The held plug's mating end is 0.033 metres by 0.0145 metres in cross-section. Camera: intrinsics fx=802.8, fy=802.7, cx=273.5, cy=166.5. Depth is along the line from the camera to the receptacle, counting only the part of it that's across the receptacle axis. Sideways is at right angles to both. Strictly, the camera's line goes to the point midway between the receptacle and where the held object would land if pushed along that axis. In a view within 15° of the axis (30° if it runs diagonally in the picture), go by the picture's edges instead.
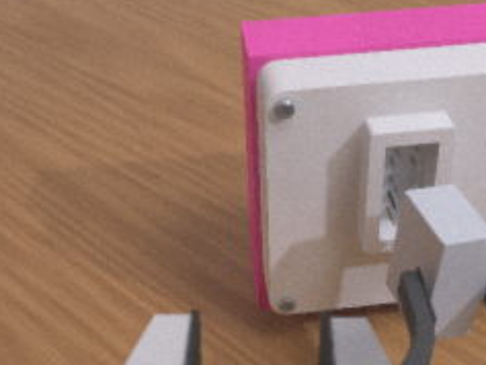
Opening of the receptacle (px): (408, 193)
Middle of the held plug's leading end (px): (418, 234)
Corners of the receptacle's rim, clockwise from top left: (385, 147), (439, 142), (428, 235), (378, 241)
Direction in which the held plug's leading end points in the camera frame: [-0.30, -0.57, 0.77]
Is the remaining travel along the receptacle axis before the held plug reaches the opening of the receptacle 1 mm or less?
No
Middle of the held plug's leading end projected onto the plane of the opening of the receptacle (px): (406, 207)
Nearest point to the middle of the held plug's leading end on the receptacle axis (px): (420, 220)
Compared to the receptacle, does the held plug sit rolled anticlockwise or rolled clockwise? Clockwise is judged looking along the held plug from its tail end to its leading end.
Clockwise
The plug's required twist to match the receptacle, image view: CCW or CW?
CCW
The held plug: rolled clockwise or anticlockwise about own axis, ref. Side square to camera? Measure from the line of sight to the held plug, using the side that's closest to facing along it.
Clockwise
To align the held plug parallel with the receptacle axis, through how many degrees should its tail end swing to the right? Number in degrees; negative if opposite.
-9
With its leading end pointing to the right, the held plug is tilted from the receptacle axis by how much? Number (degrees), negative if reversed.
-9
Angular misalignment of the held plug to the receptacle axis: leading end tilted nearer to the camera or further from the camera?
Nearer
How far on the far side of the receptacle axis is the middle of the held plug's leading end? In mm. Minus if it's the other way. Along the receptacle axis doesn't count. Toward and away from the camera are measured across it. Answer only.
4.7
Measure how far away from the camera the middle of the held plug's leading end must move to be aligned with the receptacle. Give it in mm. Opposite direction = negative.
-4.7
